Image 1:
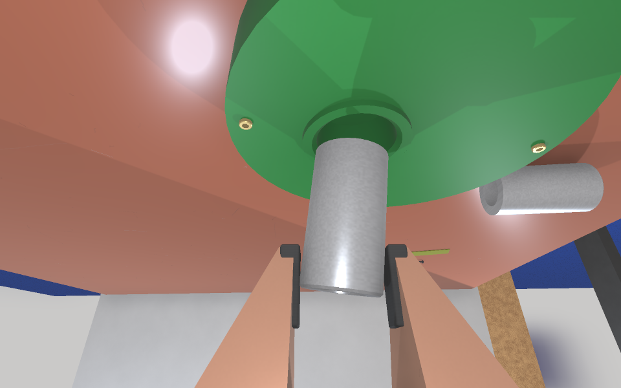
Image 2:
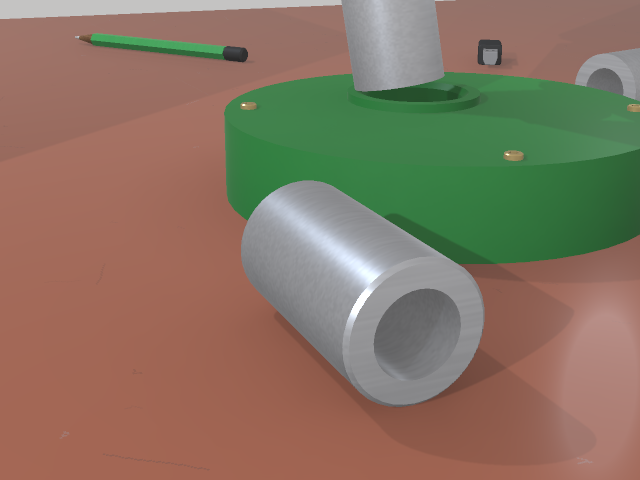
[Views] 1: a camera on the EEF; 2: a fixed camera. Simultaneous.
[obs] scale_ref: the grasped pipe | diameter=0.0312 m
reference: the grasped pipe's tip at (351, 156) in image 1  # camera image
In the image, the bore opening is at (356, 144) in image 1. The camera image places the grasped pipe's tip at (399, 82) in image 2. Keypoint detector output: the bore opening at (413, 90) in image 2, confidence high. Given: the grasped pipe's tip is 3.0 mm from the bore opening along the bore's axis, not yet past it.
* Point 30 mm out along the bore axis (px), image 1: (361, 208)
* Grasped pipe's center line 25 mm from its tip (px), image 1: (346, 211)
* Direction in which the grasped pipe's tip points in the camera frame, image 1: [0.12, -0.93, 0.33]
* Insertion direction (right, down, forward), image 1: [0.00, -0.89, 0.46]
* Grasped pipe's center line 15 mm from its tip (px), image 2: (393, 38)
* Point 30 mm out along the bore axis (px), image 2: (416, 2)
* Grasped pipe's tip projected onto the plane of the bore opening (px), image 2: (399, 90)
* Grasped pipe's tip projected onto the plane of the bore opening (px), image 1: (350, 150)
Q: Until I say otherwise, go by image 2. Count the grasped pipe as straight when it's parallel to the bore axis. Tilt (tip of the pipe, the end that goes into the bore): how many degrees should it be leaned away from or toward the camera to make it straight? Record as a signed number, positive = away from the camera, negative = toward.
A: 3.3°
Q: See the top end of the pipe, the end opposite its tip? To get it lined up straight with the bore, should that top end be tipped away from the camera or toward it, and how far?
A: Toward the camera, 3.3 degrees.
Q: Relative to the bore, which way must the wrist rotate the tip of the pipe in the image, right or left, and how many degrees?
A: Left, 9.9 degrees
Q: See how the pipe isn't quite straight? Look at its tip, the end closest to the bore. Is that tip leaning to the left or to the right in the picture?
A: Right
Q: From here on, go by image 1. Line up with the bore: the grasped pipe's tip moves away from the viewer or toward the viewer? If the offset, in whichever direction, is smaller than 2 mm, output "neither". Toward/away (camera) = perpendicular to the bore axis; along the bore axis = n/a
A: Toward
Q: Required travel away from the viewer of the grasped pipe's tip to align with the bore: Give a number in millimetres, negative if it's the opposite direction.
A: -4.3
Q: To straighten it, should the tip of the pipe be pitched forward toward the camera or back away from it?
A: The tip should be pitched back away from the camera.
